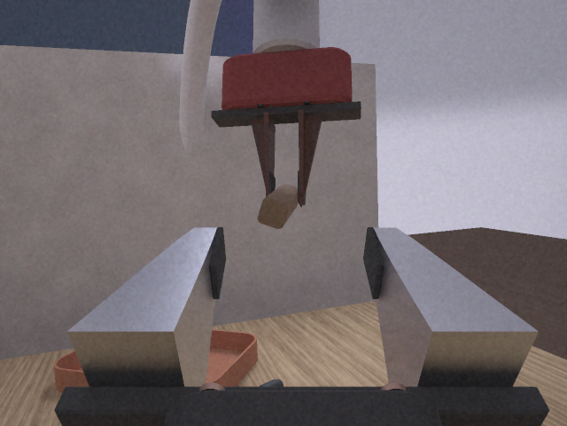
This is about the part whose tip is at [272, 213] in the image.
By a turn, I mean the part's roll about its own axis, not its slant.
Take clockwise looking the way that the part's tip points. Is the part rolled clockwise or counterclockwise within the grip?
Counterclockwise
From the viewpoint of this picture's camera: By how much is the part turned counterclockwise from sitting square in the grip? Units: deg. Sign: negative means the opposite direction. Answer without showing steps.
-20.2
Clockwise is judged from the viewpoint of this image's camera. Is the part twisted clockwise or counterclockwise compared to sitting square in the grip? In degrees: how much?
20.2 degrees clockwise
